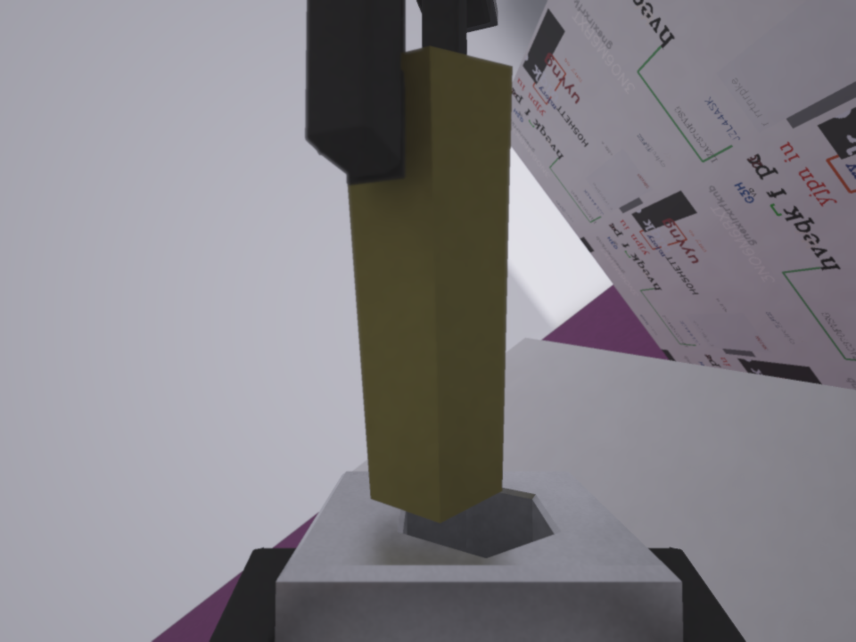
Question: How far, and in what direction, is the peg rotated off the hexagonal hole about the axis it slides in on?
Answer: 3 degrees counterclockwise
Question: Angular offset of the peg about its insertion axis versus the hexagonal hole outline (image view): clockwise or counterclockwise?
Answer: counterclockwise
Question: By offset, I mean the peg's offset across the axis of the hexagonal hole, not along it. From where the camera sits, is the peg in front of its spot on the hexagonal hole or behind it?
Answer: behind
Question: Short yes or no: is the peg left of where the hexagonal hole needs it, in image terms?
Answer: Yes
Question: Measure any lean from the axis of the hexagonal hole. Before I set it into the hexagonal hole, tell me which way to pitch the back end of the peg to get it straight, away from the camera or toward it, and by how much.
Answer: Away from the camera by 17°
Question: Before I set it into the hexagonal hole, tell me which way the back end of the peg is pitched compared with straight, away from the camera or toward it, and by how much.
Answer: Toward the camera by 17°
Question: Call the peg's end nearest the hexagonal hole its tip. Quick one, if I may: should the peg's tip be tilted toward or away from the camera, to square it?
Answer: Toward
